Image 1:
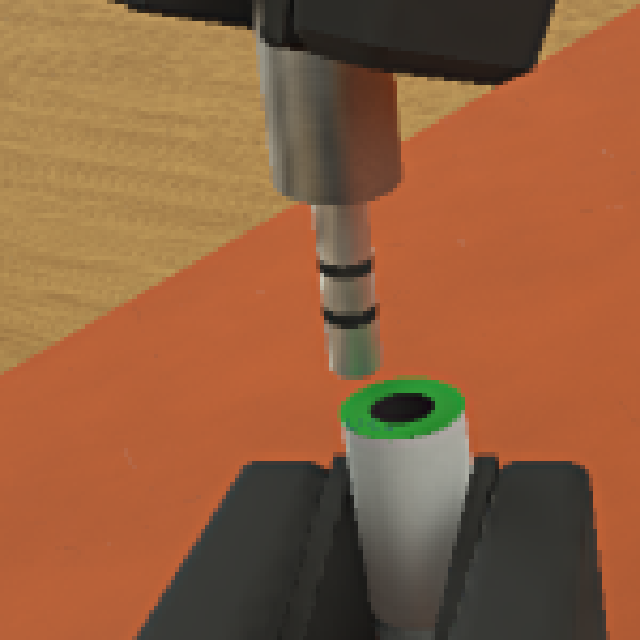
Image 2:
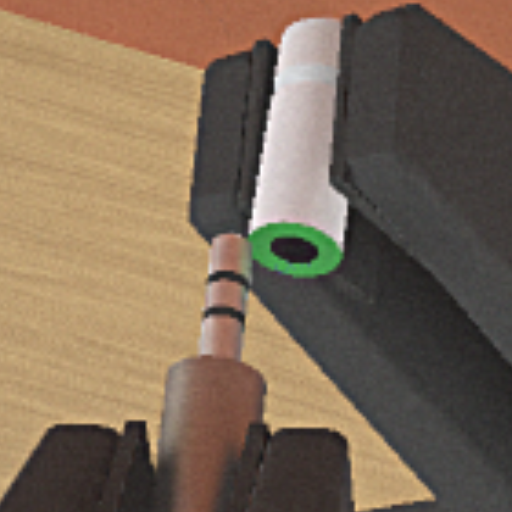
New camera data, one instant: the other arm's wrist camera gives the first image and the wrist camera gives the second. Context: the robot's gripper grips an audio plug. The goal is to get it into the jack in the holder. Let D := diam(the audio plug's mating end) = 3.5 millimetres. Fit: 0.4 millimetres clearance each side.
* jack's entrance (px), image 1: (402, 408)
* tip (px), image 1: (356, 371)
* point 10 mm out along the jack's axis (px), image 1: (382, 270)
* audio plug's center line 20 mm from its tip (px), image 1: (328, 87)
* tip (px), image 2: (233, 241)
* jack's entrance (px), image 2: (294, 249)
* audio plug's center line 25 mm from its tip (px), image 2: (203, 500)
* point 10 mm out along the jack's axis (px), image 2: (279, 348)
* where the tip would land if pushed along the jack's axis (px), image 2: (234, 234)
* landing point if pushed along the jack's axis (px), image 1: (357, 380)
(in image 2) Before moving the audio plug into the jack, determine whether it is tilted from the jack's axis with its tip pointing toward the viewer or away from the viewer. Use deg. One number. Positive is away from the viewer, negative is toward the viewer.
+1
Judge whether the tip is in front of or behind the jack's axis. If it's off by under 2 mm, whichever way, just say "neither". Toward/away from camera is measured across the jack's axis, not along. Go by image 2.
neither
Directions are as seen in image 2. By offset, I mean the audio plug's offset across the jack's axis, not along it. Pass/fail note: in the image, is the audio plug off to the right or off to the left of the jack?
Off to the left
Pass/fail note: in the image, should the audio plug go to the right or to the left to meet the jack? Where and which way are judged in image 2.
To the right
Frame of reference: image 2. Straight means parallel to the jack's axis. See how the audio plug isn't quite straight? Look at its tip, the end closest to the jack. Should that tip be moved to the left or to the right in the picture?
Right
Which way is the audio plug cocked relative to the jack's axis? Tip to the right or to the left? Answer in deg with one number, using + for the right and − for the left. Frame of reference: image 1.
-3
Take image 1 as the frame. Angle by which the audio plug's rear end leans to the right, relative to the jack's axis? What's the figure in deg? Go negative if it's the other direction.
+3
